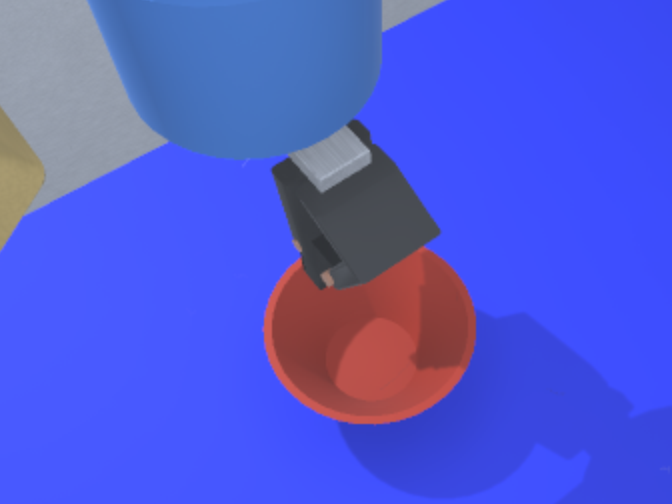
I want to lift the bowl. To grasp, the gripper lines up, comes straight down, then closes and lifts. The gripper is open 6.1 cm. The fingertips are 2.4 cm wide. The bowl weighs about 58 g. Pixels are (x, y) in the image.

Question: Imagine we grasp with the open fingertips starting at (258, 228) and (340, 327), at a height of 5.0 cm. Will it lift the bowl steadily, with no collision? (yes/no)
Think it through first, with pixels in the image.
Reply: Way in: clear.
Between the pads: nothing. They close 1.1 cm short of it.
Answer: no
